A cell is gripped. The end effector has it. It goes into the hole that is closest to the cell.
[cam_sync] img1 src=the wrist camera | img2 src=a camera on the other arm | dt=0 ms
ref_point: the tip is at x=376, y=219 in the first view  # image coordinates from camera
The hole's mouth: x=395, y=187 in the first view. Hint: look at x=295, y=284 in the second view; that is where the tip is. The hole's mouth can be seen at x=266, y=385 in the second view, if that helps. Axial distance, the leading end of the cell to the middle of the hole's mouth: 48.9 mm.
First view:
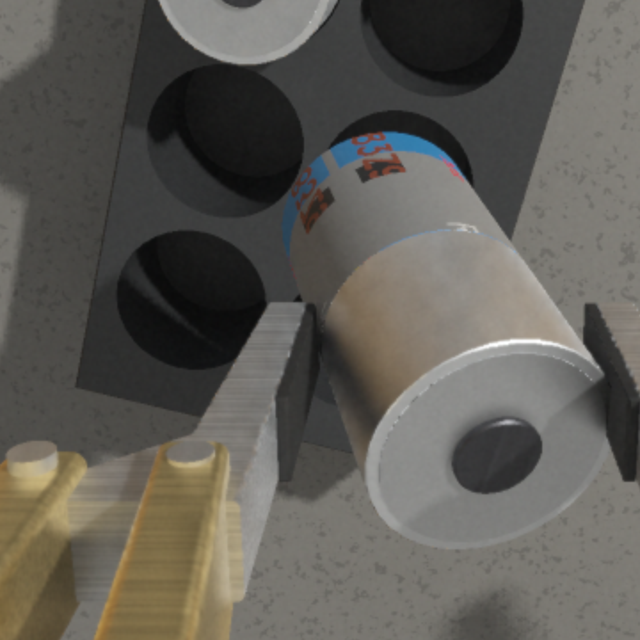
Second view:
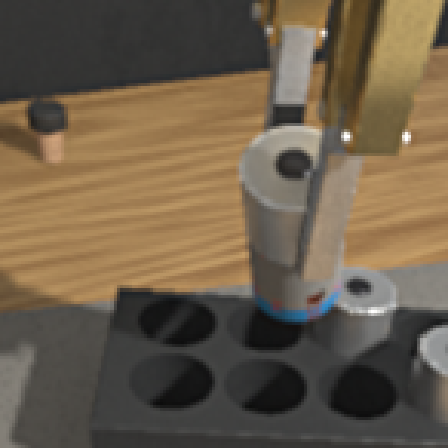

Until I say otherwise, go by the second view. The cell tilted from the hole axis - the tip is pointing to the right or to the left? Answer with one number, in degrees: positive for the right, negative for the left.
5
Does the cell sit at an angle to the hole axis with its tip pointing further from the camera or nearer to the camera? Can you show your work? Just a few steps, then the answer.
If it were straight, the cell would be seen about 55° from end-on
It's seen about 35° from end-on
Its tail end leans 55 - 35 = 20° nearer to the camera, so its tip points further from the camera
So: further
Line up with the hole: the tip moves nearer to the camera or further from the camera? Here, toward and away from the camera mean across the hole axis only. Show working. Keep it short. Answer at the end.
The second view: tip at x=295, y=284, hole at x=266, y=385
The first view: tip at x=376, y=219, hole at x=395, y=187
Let g be the gap along the axis, d the offset away from the second view's camera, and s the offset to the right in the second view
s ≈ 6.4 mm
In the second view it looks 38.7 mm out along the axis: 0.73 g + 0.68 d - 0.01 s = 38.7
In the first view it looks -2.6 mm across the axis (right is positive): -0.97 d + 0.24 s = -2.6
Solving: g = 49.1 mm, d = 4.3 mm
So: nearer
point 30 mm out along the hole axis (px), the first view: x=390, y=228
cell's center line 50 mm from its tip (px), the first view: x=467, y=397
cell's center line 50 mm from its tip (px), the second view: x=294, y=191
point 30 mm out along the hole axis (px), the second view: x=272, y=328
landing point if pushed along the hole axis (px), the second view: x=282, y=380
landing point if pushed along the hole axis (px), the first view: x=388, y=153
